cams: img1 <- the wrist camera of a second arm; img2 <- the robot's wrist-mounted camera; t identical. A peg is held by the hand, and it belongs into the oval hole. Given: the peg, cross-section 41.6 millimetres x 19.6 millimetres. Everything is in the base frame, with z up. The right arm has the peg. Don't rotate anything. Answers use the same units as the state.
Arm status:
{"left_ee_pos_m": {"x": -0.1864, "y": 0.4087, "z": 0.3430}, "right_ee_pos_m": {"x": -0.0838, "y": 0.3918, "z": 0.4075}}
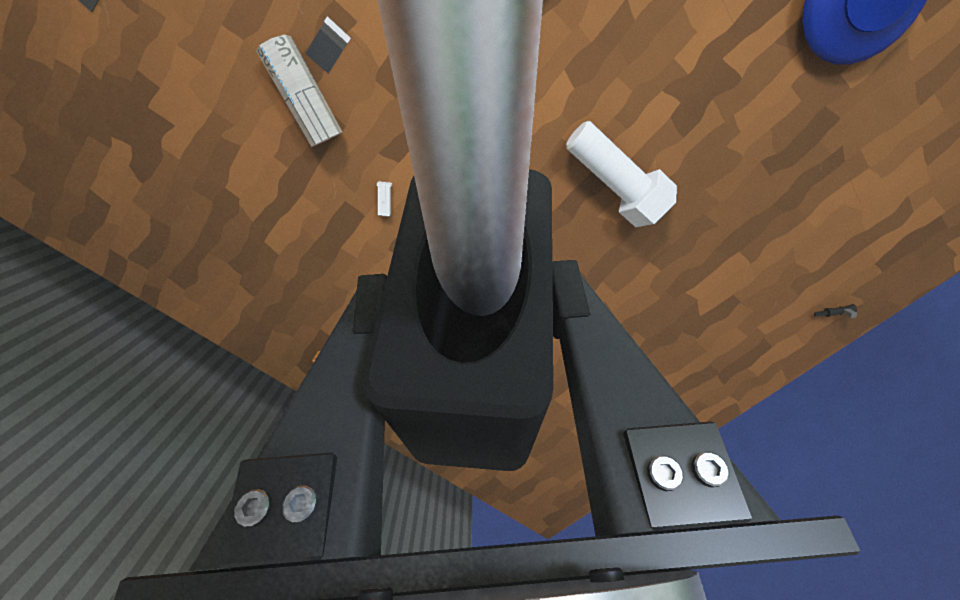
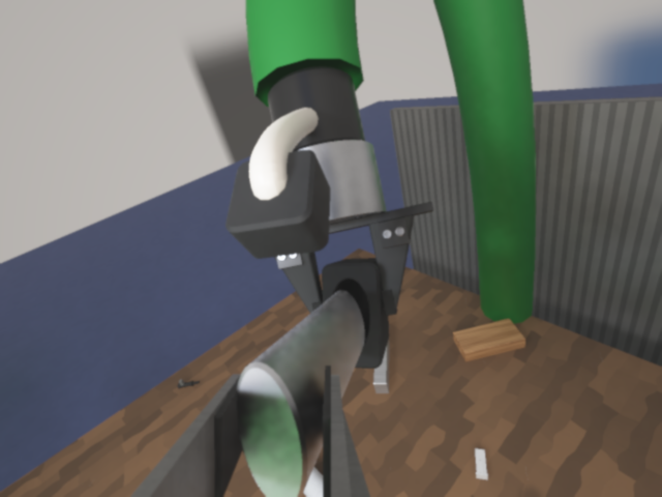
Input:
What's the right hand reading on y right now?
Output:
0.3918
